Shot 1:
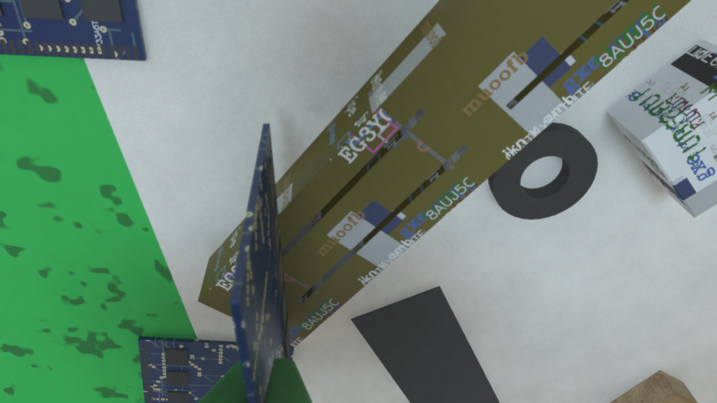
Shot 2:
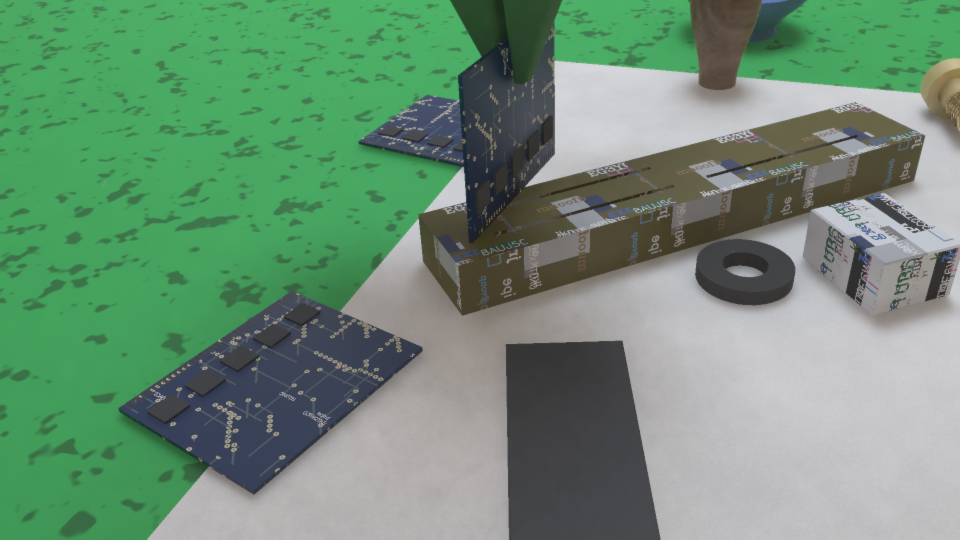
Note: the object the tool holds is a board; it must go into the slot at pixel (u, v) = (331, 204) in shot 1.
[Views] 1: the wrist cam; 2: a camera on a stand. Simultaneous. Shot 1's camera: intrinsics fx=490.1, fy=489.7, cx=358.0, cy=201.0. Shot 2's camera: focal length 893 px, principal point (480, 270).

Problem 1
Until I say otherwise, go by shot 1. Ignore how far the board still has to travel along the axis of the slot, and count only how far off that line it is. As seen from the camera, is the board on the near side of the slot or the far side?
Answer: far

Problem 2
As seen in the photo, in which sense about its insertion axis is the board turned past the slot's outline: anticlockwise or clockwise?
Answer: anticlockwise

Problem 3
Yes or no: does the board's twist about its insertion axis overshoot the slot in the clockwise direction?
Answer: No

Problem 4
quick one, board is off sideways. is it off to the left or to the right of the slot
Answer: to the left

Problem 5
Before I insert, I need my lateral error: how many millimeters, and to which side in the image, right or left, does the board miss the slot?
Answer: 15.0 mm, left

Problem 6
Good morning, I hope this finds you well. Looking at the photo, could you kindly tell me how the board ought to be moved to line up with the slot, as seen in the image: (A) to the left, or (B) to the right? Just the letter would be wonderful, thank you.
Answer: B
